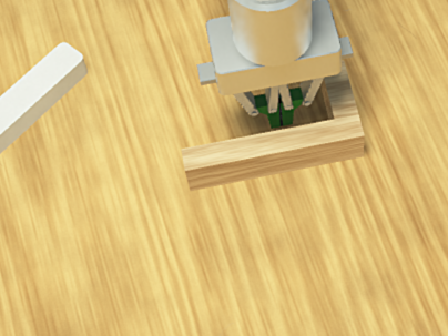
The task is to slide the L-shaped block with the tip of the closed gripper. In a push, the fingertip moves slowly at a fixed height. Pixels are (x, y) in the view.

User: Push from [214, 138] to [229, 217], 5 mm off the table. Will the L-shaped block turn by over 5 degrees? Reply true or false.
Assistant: true
